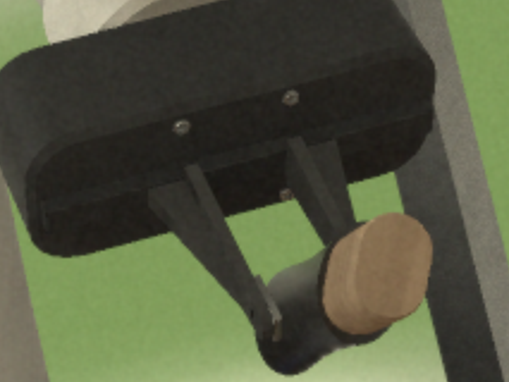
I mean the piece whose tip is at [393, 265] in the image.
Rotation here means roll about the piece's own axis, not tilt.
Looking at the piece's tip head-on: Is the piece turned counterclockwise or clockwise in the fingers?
clockwise

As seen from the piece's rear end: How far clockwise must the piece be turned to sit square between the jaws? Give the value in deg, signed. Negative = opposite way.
27
